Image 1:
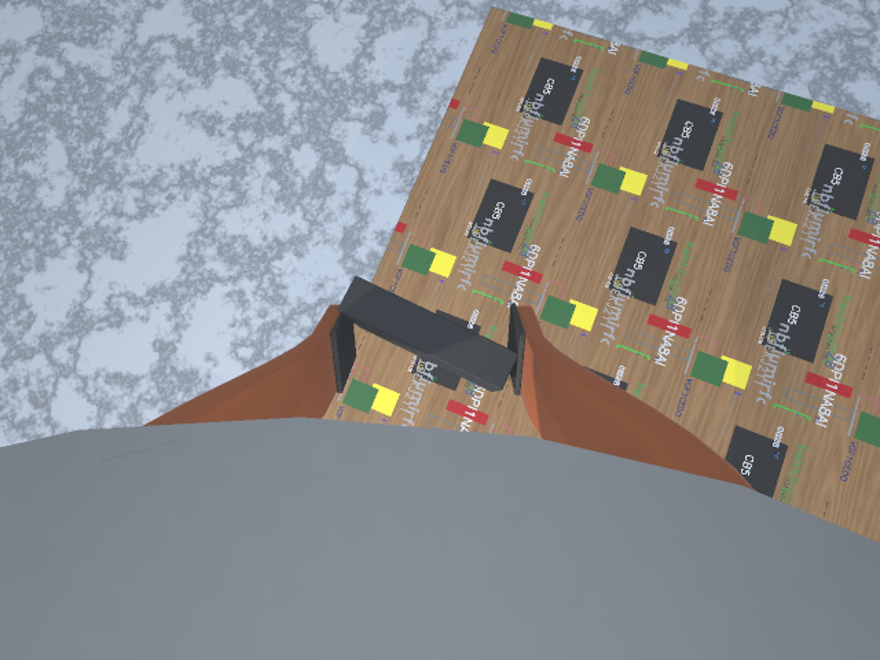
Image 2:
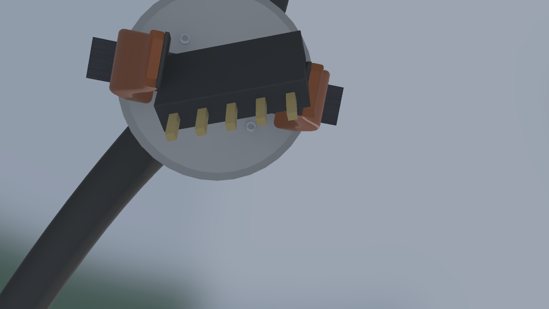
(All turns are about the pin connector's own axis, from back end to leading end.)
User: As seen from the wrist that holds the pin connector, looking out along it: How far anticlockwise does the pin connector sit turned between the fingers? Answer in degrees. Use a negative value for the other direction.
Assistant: -25
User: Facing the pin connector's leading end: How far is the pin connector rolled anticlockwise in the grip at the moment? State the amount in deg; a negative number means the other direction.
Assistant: 25
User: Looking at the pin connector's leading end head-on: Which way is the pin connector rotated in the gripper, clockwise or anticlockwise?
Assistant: Anticlockwise
